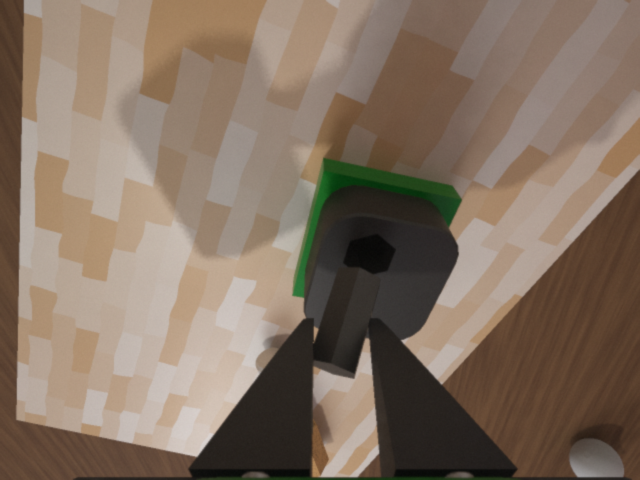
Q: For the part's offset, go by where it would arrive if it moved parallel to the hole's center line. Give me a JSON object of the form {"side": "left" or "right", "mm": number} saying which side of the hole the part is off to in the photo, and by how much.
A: {"side": "left", "mm": 4.4}
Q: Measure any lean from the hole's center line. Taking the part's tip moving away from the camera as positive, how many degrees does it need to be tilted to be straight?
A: 25°
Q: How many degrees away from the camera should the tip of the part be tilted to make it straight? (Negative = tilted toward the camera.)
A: 25°
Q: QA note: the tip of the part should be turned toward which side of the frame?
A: Left
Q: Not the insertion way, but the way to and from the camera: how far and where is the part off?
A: 2.5 mm too far from the camera
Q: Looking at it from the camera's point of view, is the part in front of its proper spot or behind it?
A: behind
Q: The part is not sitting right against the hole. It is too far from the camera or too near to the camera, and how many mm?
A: Too far from the camera, by 2.5 mm.
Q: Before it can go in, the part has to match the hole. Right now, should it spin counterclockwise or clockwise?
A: clockwise
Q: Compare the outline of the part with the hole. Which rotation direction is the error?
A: Counterclockwise
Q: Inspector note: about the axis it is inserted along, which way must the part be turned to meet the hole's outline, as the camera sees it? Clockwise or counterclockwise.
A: clockwise
